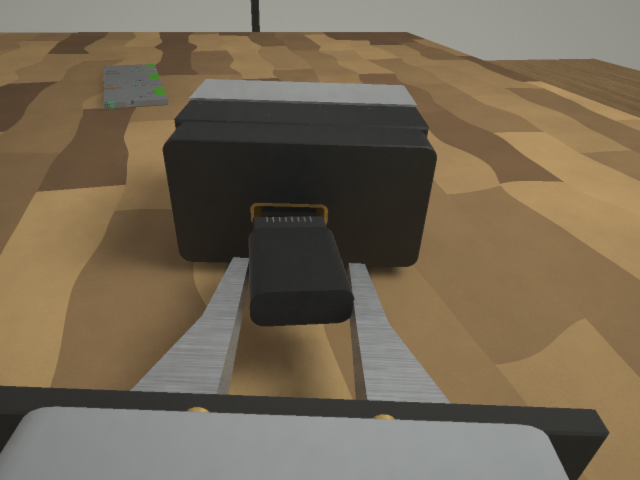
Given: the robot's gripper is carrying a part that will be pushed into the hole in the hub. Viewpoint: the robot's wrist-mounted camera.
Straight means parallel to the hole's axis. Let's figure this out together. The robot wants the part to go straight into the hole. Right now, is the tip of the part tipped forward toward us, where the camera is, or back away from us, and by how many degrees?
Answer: Back away from us, 3 degrees.

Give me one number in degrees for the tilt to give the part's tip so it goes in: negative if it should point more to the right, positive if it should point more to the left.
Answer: -7°

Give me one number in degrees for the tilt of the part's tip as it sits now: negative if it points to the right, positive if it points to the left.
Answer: +7°

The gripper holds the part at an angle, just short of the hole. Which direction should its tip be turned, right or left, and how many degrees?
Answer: Right, 7 degrees

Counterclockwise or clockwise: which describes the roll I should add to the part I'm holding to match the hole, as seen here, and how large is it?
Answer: Counterclockwise, 2°.
